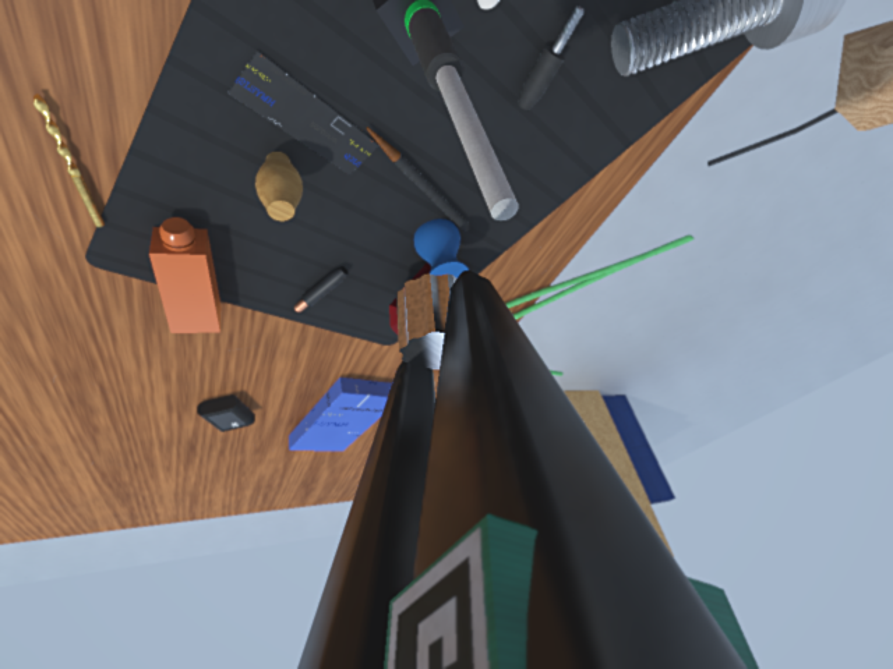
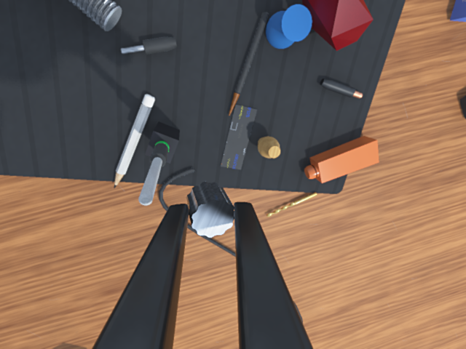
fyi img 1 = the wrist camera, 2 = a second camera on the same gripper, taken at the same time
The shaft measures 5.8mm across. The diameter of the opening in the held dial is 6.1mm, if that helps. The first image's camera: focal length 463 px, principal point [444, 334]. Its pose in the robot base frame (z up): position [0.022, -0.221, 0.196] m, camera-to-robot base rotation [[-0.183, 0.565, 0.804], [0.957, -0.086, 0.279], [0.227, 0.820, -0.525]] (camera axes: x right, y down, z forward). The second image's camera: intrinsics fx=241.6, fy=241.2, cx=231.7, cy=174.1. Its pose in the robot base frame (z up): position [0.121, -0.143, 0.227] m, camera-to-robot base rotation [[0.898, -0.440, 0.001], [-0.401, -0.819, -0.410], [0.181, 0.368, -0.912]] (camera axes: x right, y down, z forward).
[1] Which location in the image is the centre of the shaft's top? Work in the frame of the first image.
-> [506, 214]
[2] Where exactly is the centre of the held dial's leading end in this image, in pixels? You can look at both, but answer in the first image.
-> [434, 296]
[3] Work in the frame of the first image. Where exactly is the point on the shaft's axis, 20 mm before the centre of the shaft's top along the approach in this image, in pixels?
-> [539, 288]
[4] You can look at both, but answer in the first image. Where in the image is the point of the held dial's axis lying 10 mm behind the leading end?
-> [438, 333]
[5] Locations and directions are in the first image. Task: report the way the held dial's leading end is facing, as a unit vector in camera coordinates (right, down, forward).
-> [-0.09, -0.87, 0.48]
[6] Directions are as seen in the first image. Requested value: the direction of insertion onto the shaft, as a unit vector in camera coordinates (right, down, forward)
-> [-0.23, -0.82, 0.52]
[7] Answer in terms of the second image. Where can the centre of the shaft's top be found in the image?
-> [145, 200]
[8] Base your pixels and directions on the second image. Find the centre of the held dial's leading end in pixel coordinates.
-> [206, 199]
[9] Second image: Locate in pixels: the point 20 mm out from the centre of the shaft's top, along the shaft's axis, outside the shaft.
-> [136, 226]
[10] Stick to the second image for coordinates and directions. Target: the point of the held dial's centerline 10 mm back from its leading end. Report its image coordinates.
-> [211, 212]
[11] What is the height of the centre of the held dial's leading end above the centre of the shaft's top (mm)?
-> 1.7 mm
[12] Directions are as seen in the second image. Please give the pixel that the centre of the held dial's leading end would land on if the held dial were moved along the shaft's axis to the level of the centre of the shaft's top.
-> [205, 197]
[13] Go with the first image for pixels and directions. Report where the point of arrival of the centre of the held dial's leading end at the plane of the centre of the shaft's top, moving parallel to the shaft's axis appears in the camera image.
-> [433, 291]
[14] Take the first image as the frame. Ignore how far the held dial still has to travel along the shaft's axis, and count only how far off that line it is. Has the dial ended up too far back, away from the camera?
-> Yes
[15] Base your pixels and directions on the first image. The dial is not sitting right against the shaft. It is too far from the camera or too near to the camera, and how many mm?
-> Too far from the camera, by 16.2 mm.
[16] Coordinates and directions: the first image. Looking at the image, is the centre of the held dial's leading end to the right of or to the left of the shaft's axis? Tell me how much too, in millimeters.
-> left, 20.8 mm
